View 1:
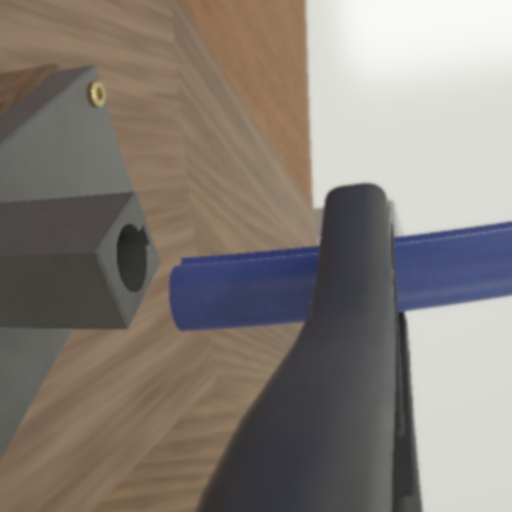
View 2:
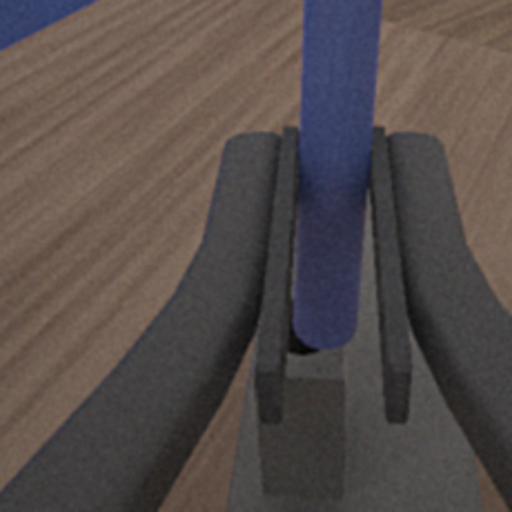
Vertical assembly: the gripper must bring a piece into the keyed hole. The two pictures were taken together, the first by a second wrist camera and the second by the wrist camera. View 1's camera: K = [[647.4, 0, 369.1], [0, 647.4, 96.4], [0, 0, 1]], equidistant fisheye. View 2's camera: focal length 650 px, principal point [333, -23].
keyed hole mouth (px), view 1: [133, 258]
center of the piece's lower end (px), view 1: [179, 298]
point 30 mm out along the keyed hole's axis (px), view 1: [341, 242]
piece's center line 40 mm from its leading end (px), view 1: [479, 267]
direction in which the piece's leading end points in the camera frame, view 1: [-0.99, 0.12, -0.02]
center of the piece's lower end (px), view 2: [325, 321]
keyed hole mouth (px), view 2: [303, 324]
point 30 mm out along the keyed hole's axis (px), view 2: [298, 170]
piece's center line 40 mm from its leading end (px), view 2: [339, 66]
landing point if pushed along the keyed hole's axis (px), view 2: [325, 356]
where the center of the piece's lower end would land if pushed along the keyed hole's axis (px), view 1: [130, 300]
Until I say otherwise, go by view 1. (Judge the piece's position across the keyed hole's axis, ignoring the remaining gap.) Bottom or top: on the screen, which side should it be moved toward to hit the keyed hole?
top
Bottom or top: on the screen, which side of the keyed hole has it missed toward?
bottom
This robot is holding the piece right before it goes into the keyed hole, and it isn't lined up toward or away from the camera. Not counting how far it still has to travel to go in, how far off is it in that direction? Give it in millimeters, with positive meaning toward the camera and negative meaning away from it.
+1.9 mm
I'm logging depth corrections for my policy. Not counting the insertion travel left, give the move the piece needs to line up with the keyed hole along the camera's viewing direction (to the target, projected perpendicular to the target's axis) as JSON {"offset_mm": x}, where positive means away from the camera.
{"offset_mm": 1.9}
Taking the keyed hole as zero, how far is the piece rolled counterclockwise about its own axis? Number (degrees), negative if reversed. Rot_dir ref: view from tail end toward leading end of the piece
19
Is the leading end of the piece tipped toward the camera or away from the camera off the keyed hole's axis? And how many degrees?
toward, 5°
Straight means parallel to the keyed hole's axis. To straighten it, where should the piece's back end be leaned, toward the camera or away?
It should be leaned toward the camera.
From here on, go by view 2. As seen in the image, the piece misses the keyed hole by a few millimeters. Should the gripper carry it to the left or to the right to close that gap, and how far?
To the left, 3.2 mm
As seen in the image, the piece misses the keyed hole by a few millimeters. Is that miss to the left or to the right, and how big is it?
To the right, 3.2 mm
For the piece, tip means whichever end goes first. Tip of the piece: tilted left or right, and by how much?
Left by 3°
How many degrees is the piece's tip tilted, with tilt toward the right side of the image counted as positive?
-3°
